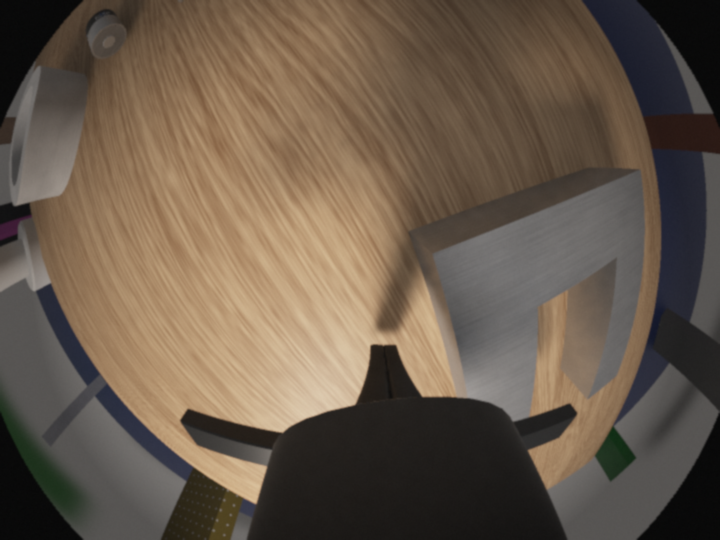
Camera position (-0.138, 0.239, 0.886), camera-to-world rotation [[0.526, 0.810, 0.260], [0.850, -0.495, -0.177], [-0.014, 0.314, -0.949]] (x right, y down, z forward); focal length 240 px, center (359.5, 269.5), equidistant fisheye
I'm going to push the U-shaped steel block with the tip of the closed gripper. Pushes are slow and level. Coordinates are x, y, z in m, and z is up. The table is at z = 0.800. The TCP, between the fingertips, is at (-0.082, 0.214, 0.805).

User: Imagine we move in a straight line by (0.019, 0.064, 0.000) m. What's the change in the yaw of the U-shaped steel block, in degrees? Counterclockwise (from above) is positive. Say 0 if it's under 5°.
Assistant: 0
